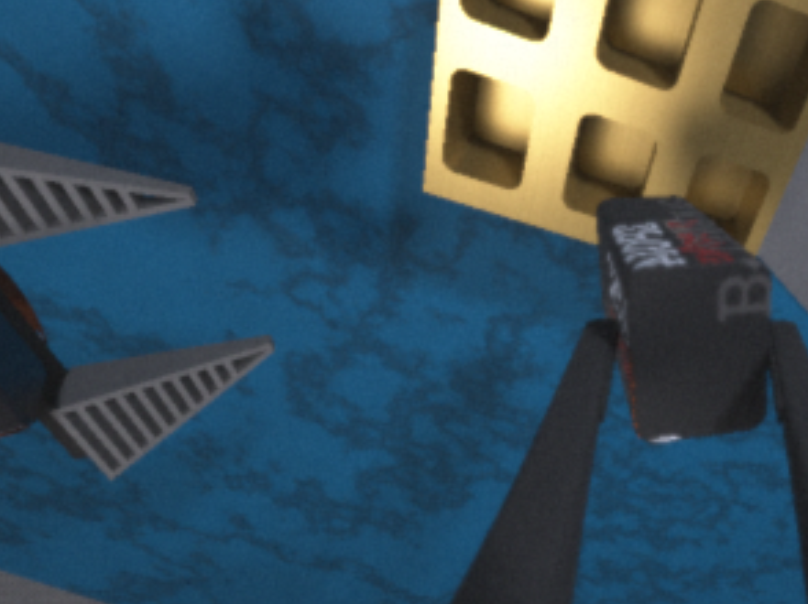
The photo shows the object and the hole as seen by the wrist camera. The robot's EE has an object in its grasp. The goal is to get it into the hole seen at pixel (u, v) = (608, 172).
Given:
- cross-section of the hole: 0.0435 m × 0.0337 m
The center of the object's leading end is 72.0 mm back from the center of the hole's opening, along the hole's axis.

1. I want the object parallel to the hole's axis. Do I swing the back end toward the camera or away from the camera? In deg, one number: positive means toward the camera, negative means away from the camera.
-15
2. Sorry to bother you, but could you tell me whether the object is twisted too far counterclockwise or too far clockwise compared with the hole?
Counterclockwise
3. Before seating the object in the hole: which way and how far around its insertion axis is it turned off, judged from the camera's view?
counterclockwise 19°
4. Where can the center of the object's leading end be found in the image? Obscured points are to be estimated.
(645, 258)
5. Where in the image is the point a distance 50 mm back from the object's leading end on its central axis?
(671, 303)
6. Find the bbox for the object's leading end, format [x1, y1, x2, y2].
[596, 196, 688, 316]
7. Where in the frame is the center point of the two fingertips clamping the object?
(691, 325)
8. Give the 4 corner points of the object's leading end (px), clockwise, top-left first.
(596, 201), (686, 196), (688, 309), (605, 316)
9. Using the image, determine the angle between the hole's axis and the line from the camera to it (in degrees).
21°
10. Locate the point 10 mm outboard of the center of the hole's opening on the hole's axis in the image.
(605, 180)
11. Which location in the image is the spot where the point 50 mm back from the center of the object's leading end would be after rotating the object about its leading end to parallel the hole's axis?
(633, 340)
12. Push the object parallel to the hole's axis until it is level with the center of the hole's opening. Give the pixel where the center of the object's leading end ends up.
(655, 182)
